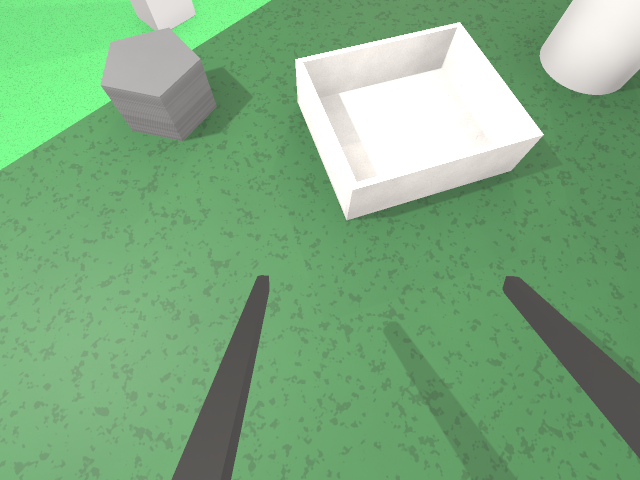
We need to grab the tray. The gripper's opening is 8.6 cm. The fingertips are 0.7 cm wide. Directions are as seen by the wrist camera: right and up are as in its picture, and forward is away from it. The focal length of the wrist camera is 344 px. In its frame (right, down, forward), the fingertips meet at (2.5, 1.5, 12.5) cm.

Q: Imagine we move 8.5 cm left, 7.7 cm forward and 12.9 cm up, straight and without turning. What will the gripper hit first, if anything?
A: Nothing

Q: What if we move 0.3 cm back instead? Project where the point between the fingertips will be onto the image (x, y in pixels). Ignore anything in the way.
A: (389, 283)

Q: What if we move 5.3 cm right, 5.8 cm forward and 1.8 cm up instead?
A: (464, 235)
